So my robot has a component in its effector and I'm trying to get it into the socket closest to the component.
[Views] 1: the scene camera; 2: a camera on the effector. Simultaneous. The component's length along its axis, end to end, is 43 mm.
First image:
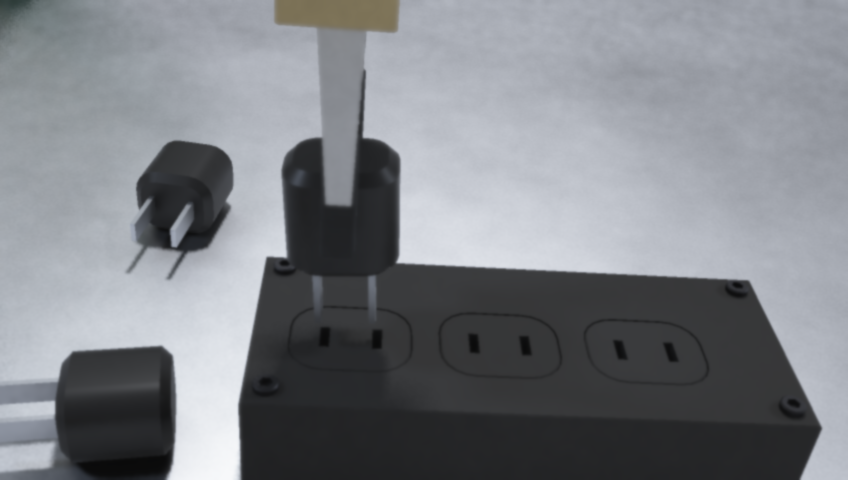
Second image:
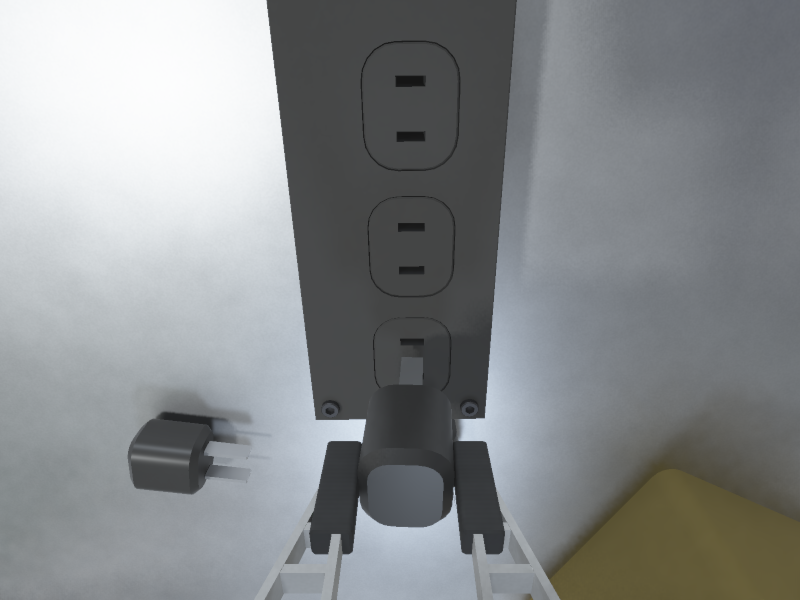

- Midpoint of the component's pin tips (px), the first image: (345, 316)
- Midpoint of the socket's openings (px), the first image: (350, 337)
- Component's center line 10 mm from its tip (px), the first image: (344, 281)
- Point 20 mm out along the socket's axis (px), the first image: (353, 271)
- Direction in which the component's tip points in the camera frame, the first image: [-0.02, 0.85, 0.53]
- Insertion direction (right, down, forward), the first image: [-0.08, 0.82, 0.56]
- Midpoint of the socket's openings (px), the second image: (412, 359)
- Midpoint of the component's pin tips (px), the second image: (412, 375)
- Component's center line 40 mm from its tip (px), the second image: (405, 486)
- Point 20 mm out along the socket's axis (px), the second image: (413, 400)
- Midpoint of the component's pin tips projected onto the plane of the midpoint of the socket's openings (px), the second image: (412, 363)
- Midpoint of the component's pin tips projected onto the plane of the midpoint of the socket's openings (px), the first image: (344, 337)

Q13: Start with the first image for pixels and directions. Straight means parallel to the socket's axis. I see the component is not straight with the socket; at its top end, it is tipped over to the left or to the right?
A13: It is tipped to the left.

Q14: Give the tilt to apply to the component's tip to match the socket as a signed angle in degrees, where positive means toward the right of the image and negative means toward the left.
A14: -3°

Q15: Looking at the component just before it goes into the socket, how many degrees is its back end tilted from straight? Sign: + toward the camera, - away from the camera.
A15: -3°

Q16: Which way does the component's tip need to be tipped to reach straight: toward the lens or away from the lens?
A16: Away from the lens, by 3°.

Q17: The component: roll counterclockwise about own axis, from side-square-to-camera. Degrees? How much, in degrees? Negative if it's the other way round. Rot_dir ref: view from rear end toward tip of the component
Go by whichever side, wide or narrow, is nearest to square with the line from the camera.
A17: -4

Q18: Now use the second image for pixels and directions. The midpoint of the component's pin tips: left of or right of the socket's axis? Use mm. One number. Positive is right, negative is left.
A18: 0

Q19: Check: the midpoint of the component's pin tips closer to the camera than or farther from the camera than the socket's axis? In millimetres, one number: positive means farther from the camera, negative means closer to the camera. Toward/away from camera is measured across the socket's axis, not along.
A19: 1

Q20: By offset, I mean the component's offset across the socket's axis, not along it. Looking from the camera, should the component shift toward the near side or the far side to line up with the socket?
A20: Near side
